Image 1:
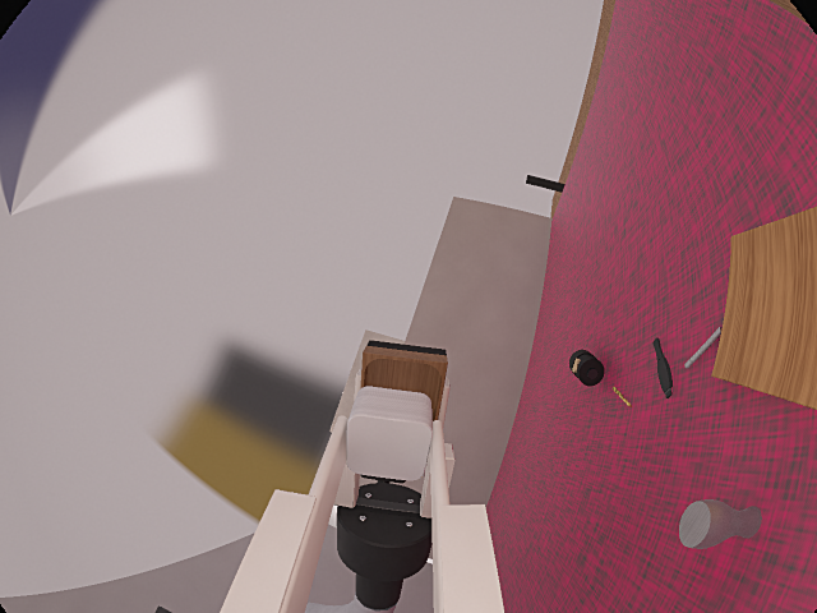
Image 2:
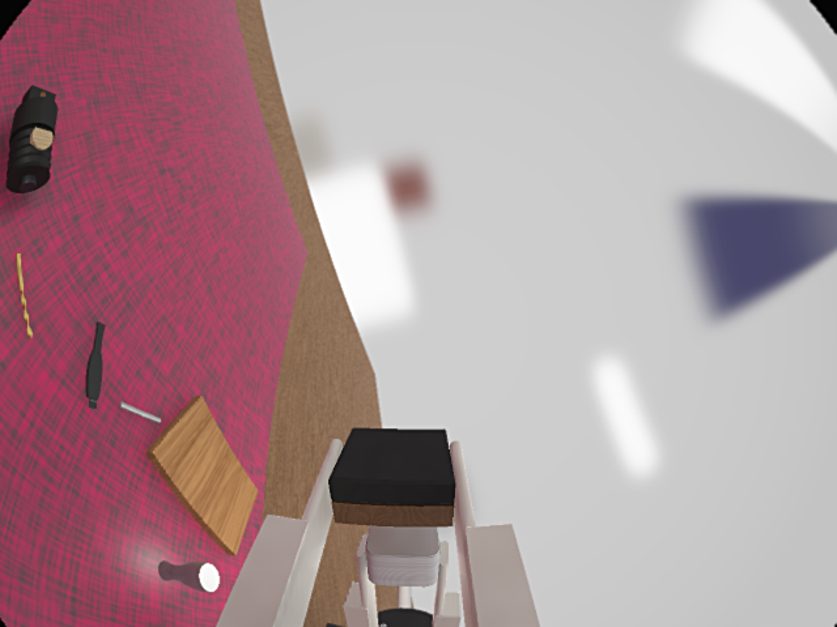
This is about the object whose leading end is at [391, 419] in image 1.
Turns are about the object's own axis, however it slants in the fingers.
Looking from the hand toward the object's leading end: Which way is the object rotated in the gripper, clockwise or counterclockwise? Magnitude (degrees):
clockwise, 6°

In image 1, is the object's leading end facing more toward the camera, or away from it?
away

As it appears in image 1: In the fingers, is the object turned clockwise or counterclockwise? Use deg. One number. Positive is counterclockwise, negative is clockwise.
-6
